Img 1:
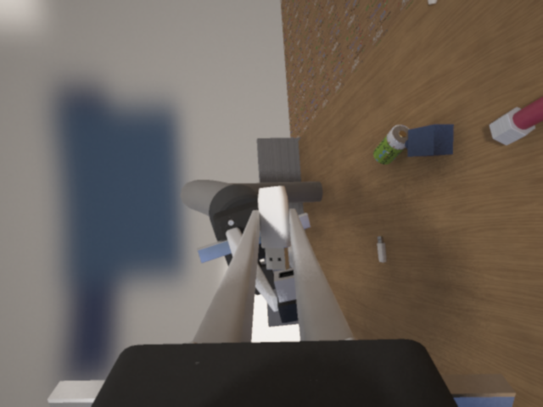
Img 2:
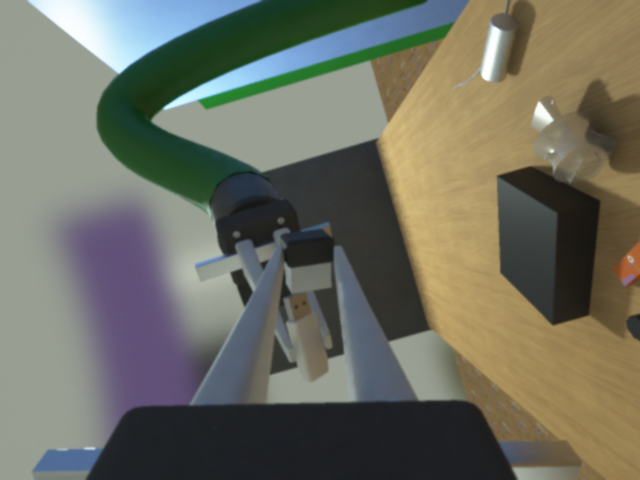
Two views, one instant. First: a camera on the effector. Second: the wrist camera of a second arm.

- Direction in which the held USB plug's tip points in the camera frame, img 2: [-0.25, -0.96, -0.11]
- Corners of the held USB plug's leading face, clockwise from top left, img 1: (266, 269), (270, 268), (289, 268), (285, 270)
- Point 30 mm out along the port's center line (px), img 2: (310, 338)
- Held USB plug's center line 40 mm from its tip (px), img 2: (314, 367)
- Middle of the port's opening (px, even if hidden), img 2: (308, 285)

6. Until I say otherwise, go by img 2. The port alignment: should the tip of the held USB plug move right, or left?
Right

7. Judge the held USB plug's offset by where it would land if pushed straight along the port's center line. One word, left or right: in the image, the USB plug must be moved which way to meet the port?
right

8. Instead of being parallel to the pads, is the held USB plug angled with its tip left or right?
Right

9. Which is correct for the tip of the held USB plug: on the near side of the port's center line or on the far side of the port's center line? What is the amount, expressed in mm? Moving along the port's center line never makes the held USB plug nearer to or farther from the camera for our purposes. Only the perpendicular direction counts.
Far side, 4.1 mm

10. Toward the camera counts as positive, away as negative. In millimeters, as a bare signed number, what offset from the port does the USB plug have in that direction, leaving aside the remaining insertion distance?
-4.1

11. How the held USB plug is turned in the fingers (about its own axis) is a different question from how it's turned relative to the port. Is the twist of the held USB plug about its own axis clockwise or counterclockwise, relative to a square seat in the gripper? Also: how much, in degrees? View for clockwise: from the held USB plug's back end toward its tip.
Clockwise, 29°
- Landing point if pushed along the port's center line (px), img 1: (280, 279)

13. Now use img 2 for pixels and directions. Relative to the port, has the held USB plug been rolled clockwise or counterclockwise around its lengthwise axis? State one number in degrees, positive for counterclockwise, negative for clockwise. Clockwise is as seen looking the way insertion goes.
-27

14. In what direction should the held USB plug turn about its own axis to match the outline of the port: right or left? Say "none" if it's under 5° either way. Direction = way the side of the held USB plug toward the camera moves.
Left
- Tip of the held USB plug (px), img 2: (294, 294)
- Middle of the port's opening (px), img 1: (291, 273)
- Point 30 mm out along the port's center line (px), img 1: (278, 223)
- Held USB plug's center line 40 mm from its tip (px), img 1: (272, 195)

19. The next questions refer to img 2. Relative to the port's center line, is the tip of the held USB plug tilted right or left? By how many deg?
Left, 12°

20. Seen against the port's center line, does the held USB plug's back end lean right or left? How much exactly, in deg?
Right, 12°
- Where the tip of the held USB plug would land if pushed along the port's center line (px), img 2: (293, 282)

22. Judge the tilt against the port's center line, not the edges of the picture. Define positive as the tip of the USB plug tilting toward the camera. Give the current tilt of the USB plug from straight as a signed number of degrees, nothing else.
-13

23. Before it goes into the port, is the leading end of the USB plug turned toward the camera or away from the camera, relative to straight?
away
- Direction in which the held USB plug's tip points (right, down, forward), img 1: [0.08, 1.00, -0.02]
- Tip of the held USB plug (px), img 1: (278, 269)
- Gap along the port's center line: 6.5 mm

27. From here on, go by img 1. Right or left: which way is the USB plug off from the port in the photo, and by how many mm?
Left, 6.5 mm

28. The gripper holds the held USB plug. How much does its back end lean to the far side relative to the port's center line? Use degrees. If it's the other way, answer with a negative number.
15

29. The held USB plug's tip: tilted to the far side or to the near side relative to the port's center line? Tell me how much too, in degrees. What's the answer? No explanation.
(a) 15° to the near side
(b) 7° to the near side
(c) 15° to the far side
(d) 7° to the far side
a
